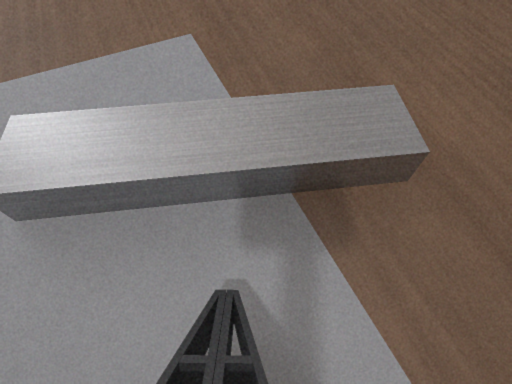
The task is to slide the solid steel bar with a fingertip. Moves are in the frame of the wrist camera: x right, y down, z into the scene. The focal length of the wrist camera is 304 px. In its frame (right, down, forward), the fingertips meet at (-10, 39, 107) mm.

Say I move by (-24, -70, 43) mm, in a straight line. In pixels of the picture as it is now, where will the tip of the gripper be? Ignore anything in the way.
(185, 129)

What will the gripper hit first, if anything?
The solid steel bar
